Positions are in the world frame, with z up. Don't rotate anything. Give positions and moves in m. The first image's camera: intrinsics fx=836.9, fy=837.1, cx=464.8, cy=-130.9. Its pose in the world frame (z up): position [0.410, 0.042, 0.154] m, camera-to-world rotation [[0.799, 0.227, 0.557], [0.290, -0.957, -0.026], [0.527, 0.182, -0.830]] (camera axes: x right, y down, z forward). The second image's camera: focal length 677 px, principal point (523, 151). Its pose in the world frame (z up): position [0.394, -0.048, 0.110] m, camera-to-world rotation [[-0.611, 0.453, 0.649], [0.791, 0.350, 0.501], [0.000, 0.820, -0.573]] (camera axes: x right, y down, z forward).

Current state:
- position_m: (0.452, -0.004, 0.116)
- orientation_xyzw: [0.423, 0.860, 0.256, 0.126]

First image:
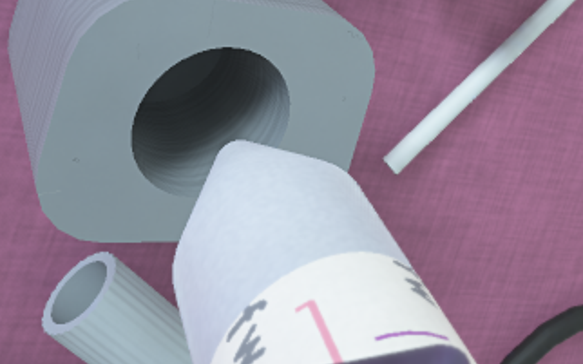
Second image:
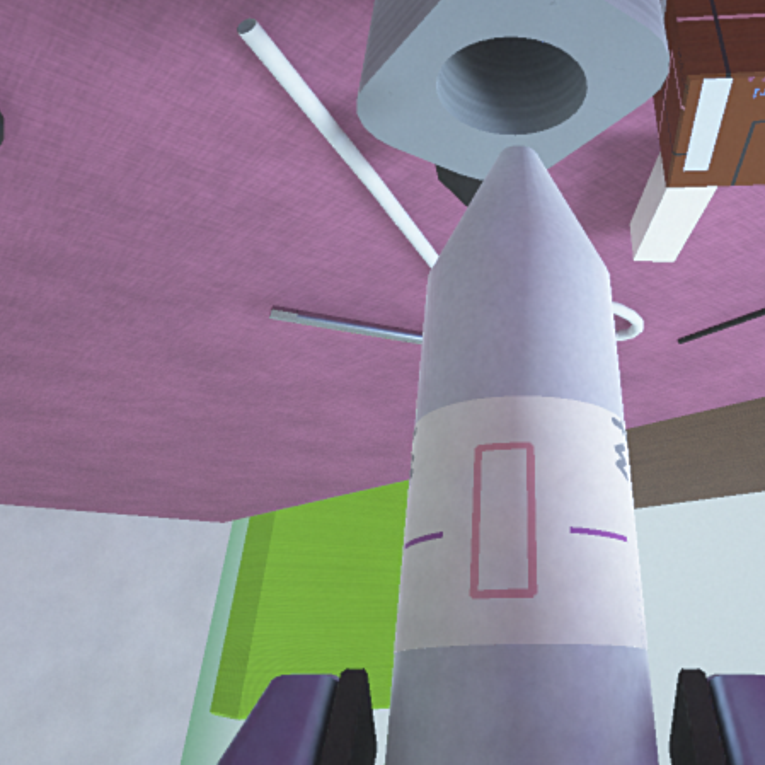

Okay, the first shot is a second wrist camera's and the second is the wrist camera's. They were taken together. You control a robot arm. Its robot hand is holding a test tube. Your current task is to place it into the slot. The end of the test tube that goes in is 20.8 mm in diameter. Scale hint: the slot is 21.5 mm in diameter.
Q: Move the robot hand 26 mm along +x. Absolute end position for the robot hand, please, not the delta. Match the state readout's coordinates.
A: (0.478, -0.004, 0.116)
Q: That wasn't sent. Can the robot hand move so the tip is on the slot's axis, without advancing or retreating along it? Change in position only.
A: (0.001, -0.001, 0.000)
